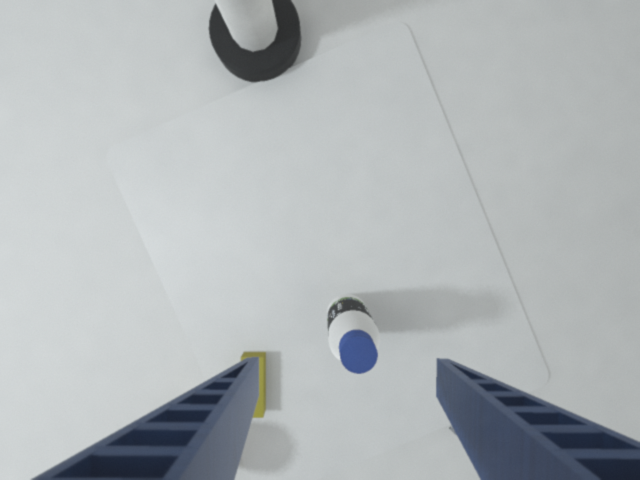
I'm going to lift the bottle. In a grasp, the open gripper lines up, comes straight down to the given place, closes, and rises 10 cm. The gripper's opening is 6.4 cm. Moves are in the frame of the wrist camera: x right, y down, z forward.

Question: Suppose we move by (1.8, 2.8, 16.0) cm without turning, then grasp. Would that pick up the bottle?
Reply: Yes

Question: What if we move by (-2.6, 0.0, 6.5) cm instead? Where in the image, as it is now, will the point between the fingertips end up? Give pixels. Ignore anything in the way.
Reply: (290, 331)

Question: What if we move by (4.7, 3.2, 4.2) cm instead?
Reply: (440, 410)

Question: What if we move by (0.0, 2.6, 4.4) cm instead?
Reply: (340, 394)

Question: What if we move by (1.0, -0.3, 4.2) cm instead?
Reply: (361, 337)

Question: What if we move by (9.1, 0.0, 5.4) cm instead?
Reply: (517, 336)

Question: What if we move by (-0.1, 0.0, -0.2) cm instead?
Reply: (345, 378)

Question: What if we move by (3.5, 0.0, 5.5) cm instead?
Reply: (407, 336)
